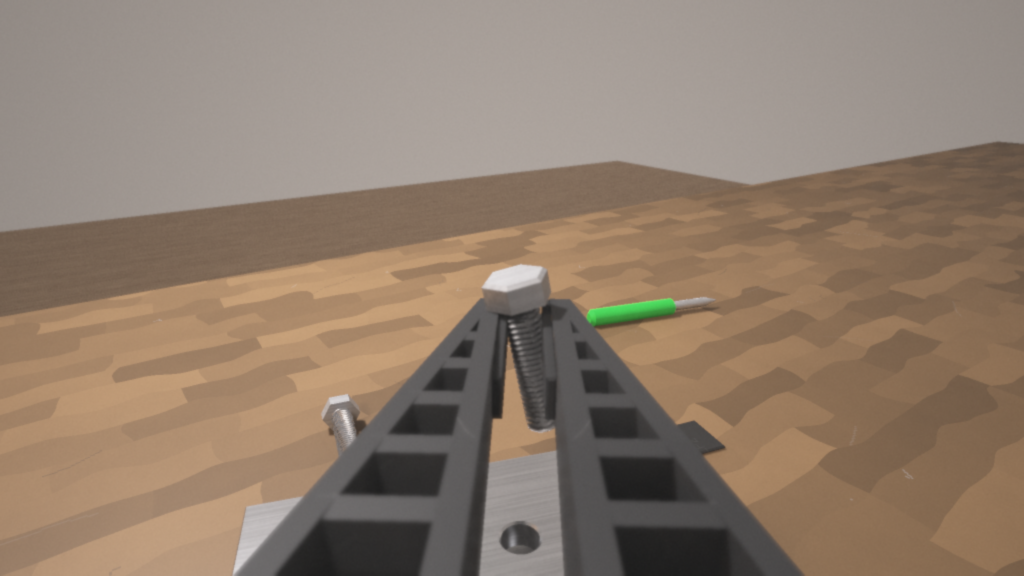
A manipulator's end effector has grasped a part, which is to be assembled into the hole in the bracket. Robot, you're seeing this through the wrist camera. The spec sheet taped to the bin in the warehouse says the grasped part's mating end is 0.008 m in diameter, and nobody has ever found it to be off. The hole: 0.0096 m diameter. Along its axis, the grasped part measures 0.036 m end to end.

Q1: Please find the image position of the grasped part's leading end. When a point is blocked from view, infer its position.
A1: (543, 422)

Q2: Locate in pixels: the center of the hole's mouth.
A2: (520, 537)

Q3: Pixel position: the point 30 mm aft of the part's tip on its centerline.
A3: (519, 301)

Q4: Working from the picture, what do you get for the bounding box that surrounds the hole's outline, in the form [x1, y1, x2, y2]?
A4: [500, 522, 540, 552]

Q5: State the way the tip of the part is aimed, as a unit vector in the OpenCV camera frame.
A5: [0.19, 0.92, 0.34]

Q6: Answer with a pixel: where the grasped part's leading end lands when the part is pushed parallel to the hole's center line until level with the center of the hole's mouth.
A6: (541, 528)

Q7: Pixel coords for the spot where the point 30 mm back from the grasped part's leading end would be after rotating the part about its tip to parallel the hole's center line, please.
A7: (547, 299)

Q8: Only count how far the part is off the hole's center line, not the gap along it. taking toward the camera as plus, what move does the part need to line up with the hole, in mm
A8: +3.2 mm

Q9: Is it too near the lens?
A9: No

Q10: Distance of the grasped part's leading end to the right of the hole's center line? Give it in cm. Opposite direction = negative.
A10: 0.49

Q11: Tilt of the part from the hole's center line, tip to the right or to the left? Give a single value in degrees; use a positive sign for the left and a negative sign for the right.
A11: -11

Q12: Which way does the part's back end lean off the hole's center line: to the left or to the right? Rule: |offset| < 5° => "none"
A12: Left
